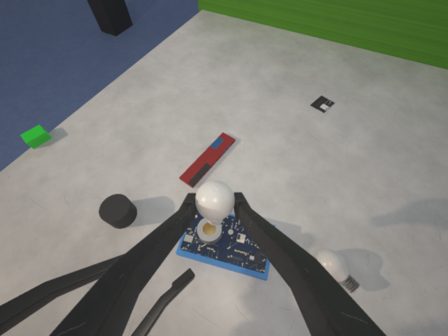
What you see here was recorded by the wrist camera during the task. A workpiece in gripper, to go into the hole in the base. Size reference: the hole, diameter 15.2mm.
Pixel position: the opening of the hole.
(209, 228)
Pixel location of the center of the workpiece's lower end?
(215, 218)
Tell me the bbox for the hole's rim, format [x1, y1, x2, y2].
[202, 222, 216, 235]
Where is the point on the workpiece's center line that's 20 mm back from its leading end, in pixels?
(215, 207)
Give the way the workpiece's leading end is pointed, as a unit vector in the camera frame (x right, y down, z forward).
[-0.03, 0.63, 0.78]
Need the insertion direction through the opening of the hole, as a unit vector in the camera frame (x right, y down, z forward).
[0.02, 0.53, 0.85]
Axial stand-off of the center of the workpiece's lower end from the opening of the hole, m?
Unclear from this far: about 0.0350 to 0.0620 m. A closer look would settle it.
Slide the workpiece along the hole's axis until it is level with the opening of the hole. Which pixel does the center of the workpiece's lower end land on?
(217, 235)
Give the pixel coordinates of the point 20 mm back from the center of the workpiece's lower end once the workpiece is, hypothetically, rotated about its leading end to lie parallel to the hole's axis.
(214, 210)
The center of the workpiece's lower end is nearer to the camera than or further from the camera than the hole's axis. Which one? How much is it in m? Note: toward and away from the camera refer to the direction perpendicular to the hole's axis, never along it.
0.0097 m nearer
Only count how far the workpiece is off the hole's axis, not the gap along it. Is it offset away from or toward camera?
Toward
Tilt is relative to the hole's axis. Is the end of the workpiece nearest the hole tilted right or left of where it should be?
left
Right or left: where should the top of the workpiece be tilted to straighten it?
left
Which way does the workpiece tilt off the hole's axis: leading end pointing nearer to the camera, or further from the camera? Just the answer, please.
Nearer
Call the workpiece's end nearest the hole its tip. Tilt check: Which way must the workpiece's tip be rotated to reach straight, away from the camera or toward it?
The tip must be rotated 6° away from the camera.
